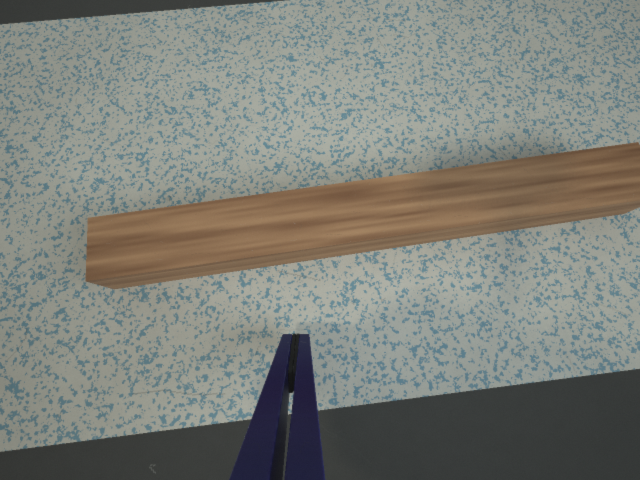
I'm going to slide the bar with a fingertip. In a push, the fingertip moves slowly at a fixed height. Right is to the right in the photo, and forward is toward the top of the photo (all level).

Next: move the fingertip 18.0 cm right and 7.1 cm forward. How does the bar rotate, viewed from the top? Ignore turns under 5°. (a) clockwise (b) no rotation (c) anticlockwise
b

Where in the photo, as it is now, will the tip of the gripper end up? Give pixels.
(637, 202)

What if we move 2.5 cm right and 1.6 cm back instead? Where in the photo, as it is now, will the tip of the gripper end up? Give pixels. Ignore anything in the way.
(350, 377)

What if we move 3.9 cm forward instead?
(298, 262)

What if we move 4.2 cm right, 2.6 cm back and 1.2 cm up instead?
(394, 406)
